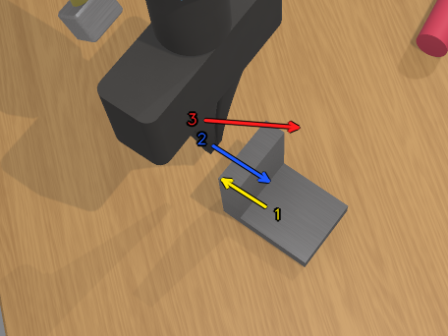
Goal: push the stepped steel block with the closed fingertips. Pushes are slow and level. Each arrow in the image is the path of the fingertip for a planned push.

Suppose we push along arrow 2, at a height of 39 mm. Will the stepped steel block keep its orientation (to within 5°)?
Yes.
